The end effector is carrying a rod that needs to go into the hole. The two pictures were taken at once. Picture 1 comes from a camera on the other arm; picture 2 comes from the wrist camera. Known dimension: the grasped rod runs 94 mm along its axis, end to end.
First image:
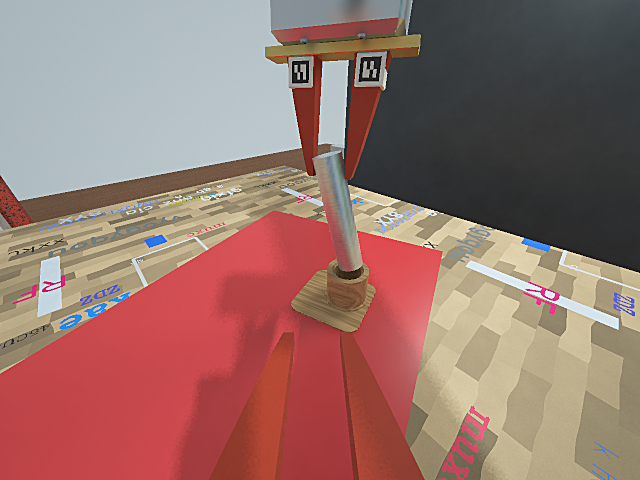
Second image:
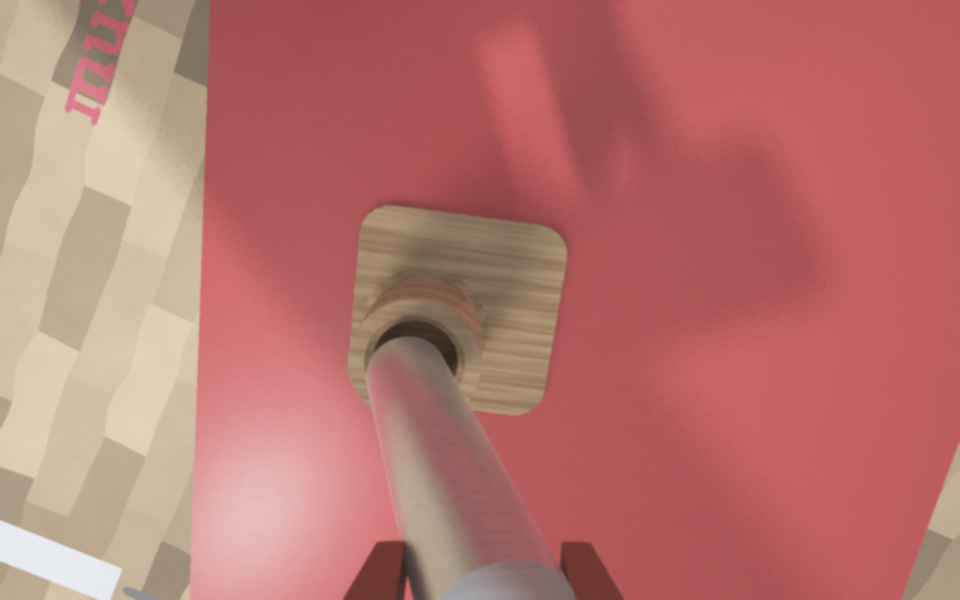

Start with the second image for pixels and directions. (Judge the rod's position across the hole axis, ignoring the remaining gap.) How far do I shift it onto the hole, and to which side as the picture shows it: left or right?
1.2 mm to the right
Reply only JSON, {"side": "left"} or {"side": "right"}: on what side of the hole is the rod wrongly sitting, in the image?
{"side": "left"}
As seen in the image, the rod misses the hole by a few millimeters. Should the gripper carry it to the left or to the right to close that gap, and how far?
To the right, 1.2 mm
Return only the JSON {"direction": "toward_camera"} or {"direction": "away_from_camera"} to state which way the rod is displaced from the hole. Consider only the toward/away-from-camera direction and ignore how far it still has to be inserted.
{"direction": "away_from_camera"}
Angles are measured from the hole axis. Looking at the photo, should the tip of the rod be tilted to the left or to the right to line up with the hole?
To the right.
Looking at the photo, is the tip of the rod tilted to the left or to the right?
To the left.
